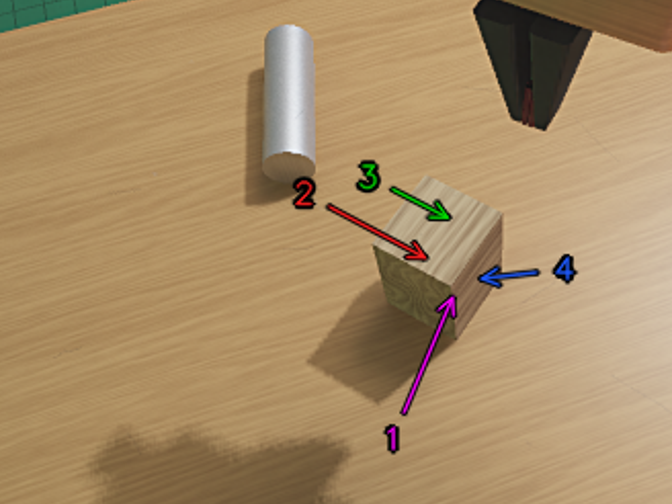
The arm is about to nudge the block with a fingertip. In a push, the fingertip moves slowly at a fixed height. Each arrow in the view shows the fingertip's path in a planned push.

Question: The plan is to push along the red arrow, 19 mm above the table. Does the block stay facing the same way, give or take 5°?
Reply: Yes.

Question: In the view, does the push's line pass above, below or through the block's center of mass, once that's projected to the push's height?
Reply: Through it

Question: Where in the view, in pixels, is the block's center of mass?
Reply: (441, 260)

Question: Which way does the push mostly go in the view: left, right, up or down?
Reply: right
